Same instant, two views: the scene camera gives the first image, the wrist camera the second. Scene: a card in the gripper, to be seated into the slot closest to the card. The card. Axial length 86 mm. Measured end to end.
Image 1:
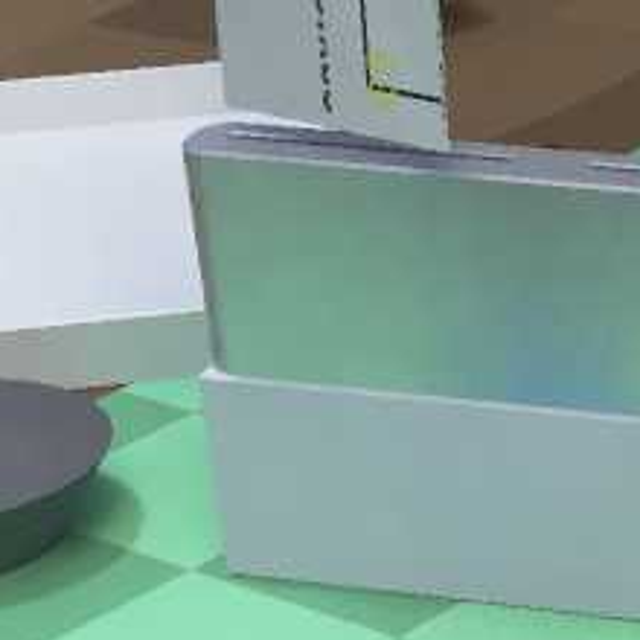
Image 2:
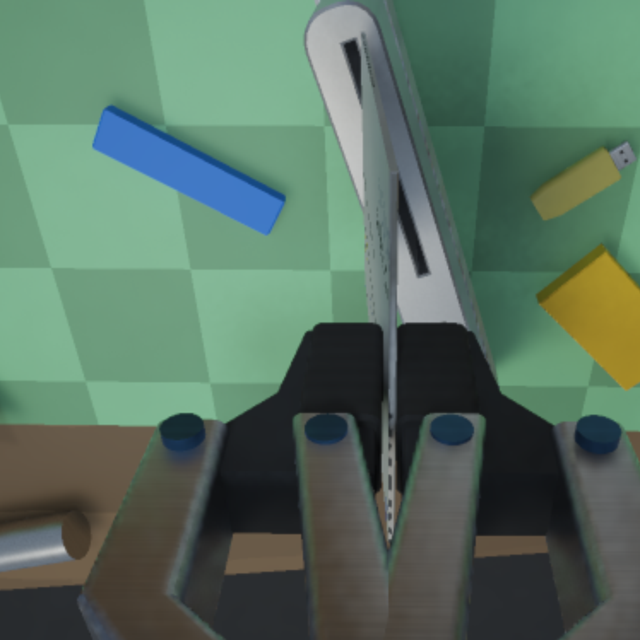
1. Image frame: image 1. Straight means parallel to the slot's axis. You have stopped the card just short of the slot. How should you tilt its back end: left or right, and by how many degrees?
Left, 2°
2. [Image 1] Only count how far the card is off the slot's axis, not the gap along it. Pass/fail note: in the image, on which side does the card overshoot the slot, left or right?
Left
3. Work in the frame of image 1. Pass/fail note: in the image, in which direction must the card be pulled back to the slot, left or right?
Right
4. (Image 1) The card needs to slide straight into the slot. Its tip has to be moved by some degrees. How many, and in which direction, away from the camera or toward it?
3 degrees, away from the camera.
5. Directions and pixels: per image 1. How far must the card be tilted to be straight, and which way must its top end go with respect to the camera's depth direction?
3 degrees, top end toward the camera
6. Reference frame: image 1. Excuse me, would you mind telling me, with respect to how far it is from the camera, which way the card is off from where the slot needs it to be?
Too near the camera
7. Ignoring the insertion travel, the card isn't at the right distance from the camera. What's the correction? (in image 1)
Move it farther from the camera.
